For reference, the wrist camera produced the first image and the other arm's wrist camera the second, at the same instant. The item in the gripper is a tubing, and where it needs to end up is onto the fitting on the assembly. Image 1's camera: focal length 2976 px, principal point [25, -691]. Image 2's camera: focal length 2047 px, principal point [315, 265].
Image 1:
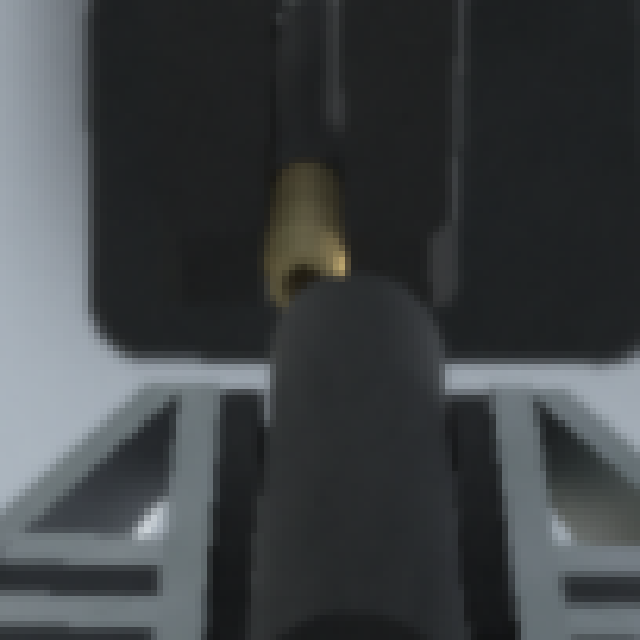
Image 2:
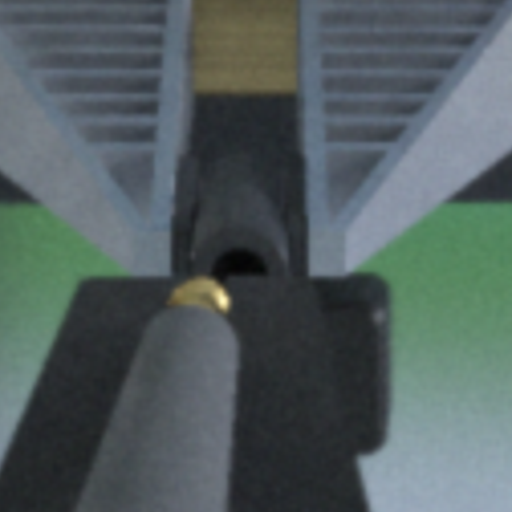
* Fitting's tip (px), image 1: [303, 285]
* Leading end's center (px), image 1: [357, 356]
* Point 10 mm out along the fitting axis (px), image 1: [301, 329]
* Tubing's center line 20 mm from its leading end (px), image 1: [357, 519]
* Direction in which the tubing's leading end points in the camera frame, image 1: [0.11, 0.00, 0.99]
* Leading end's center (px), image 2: [239, 276]
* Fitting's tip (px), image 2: [200, 301]
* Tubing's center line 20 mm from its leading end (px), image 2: [240, 229]
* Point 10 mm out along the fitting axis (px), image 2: [204, 284]
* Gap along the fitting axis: 14.8 mm
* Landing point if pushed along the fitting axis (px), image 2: [237, 299]
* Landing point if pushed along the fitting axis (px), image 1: [355, 288]
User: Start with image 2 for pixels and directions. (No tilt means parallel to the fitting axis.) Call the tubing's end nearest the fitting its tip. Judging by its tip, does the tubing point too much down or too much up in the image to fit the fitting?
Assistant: down
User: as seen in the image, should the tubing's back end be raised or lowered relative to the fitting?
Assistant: it should be lowered.
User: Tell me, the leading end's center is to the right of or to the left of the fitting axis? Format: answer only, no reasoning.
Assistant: Right
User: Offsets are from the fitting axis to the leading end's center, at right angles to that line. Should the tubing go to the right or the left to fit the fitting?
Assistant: It should go to the left.
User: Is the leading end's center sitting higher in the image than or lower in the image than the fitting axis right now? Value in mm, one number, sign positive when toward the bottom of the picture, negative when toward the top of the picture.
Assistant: -0.1
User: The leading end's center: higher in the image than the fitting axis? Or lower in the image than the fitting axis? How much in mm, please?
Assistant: 0.1 mm higher
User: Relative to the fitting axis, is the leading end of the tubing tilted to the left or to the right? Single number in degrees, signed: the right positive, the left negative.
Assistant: 1
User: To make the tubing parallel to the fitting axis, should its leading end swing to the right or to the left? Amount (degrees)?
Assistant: 1° left
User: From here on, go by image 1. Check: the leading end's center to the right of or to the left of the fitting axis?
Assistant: Right
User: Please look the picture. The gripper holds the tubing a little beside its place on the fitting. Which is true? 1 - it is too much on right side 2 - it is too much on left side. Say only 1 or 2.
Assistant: 1
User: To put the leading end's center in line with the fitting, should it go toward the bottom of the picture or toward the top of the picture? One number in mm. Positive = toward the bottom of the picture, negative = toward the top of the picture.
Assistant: -0.1
